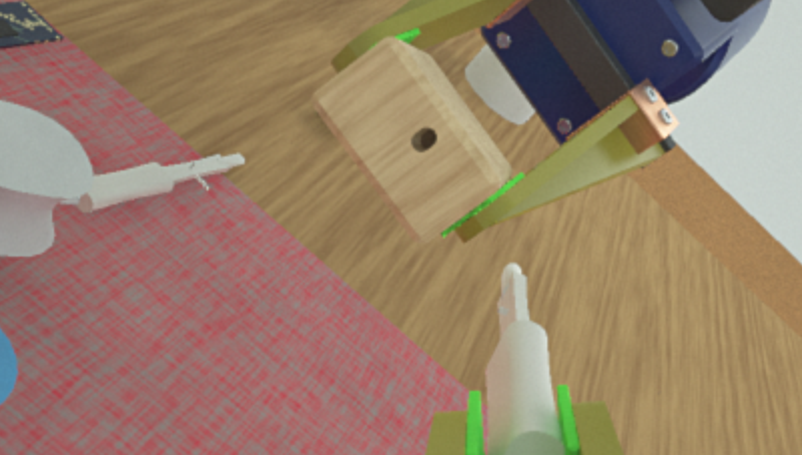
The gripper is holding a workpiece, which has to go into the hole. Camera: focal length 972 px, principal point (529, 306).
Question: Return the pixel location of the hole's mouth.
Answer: (424, 139)
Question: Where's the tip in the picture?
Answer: (510, 274)
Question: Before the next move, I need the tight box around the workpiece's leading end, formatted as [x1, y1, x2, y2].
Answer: [500, 263, 520, 285]
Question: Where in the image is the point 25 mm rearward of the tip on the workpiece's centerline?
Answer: (512, 307)
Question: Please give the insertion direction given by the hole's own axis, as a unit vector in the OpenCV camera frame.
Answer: [0.04, -0.19, 0.98]
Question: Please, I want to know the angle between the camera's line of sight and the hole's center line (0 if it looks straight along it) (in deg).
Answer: 8
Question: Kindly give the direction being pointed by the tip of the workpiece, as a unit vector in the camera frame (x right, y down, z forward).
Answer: [-0.03, -0.28, 0.96]
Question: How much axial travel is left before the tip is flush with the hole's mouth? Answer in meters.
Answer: Hard to tell when looking along the axis: roughly 0.0000 to 0.0200 m. A side view would settle it.
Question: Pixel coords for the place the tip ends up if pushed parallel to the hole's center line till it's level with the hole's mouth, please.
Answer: (511, 271)
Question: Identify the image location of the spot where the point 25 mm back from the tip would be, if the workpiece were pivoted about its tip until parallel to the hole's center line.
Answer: (502, 295)
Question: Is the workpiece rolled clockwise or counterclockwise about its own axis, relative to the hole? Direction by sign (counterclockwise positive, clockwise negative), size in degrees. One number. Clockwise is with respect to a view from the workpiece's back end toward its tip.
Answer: 28
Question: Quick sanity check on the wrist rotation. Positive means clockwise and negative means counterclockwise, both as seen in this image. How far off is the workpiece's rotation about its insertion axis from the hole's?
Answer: -28°
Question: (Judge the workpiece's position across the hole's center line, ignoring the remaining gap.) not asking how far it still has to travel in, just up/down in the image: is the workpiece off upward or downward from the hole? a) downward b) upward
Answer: a
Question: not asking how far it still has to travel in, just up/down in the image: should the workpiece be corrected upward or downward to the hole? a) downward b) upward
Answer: b
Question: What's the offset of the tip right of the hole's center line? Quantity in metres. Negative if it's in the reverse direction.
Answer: 0.0184
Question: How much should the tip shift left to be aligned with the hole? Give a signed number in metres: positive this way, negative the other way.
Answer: 0.0184
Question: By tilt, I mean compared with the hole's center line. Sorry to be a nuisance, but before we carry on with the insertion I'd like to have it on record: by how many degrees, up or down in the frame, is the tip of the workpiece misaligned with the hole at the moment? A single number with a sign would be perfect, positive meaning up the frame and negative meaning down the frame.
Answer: +6°
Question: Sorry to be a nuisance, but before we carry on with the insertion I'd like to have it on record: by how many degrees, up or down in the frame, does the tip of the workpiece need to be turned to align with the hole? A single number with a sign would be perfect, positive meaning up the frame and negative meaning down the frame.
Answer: -6°
